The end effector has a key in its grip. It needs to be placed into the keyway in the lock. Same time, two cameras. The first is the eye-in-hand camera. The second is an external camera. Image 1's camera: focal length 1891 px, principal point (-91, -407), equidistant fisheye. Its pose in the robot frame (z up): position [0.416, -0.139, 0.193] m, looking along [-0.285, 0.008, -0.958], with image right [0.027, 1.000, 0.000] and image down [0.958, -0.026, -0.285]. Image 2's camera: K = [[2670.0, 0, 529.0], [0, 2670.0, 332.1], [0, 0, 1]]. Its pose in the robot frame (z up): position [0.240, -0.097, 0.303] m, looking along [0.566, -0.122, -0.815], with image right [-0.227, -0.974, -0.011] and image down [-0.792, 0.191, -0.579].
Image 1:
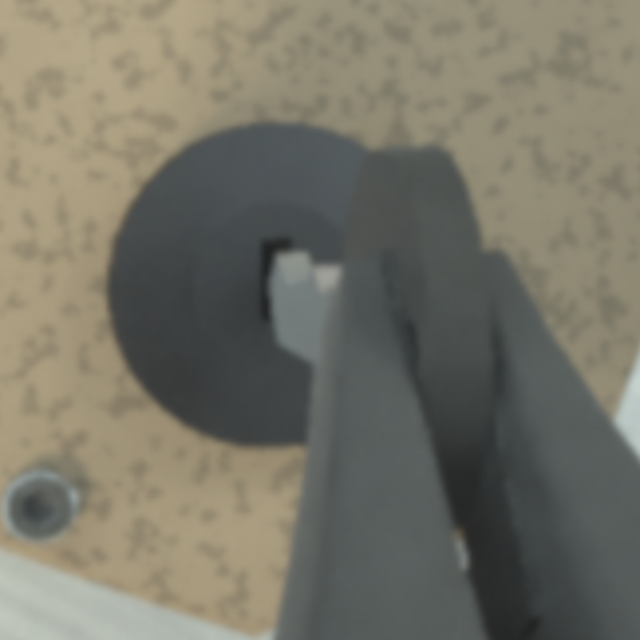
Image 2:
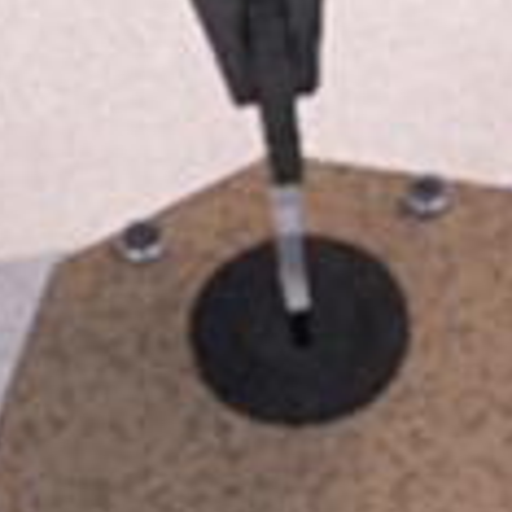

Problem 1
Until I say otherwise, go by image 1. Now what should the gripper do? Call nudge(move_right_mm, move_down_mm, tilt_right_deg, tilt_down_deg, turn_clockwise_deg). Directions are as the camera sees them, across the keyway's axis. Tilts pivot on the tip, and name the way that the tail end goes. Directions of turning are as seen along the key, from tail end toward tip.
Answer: nudge(0.1, -0.1, 1, 0, 0)
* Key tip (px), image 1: (286, 291)
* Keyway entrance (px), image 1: (276, 286)
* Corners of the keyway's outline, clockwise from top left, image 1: (260, 238), (292, 237), (293, 333), (260, 335)
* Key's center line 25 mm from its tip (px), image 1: (354, 319)
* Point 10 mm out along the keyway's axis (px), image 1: (302, 295)
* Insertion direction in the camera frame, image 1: [0.00, 0.29, 0.96]
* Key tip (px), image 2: (296, 301)
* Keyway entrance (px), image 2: (298, 322)
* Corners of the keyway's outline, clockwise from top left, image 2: (283, 298), (304, 294), (314, 346), (292, 350)
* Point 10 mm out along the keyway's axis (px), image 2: (291, 272)
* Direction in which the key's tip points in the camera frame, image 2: [-0.01, 0.58, 0.81]
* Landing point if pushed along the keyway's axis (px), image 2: (299, 321)
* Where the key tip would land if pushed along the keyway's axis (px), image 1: (276, 287)
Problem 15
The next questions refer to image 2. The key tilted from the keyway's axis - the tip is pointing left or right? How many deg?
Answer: 1° left
